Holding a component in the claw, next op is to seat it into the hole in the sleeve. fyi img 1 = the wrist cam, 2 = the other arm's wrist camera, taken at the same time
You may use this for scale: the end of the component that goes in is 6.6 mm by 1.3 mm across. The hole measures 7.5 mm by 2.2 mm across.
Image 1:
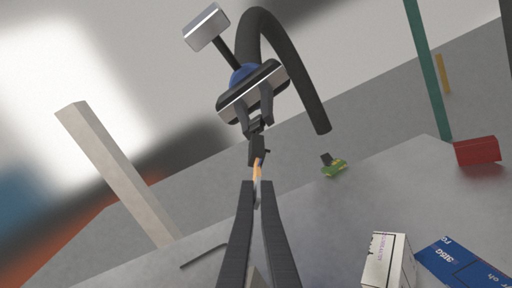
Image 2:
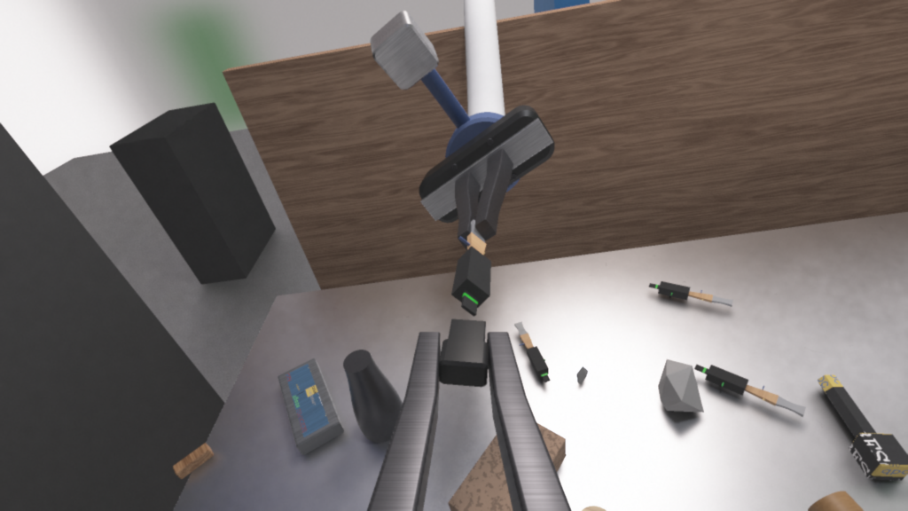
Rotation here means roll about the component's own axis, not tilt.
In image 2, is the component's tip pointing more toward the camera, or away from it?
Toward
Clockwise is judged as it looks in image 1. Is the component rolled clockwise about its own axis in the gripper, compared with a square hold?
Yes
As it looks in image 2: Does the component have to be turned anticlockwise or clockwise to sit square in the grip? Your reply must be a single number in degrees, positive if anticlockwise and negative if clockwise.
-14
